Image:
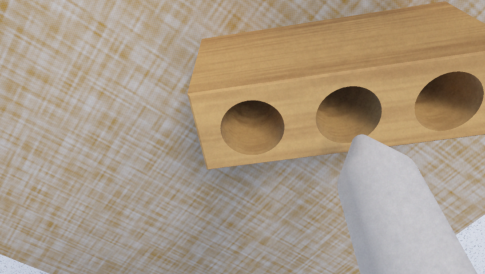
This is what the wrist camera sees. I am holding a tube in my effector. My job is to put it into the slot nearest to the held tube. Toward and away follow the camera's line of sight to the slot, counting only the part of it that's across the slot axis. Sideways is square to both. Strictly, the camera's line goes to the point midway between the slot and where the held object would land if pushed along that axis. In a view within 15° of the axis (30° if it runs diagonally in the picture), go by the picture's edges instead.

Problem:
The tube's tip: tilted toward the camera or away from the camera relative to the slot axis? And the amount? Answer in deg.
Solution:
toward, 1°

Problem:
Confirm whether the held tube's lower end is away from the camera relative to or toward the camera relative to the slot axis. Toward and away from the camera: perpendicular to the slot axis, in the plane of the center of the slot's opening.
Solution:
away

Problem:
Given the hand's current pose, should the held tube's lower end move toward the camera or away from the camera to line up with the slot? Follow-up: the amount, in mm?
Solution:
toward, 2.3 mm

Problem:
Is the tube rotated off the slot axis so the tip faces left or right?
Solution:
right

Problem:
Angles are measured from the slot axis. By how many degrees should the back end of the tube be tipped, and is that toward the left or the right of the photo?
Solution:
2°, toward the right.

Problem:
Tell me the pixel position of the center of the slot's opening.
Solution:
[348, 115]

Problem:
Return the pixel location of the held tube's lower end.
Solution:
[360, 141]

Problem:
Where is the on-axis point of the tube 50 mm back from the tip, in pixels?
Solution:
[398, 232]

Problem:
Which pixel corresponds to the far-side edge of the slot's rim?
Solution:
[359, 139]

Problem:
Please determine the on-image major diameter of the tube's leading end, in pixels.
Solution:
18 px

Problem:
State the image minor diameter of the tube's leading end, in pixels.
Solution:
14 px

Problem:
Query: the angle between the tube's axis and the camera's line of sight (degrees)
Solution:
38°

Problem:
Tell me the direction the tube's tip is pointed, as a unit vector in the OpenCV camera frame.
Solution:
[0.01, -0.56, 0.83]

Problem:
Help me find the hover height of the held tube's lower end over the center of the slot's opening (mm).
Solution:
18.3 mm

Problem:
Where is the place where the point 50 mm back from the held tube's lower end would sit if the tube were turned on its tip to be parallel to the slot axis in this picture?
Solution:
[401, 229]

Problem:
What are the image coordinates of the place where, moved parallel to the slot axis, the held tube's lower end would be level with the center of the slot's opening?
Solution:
[350, 119]
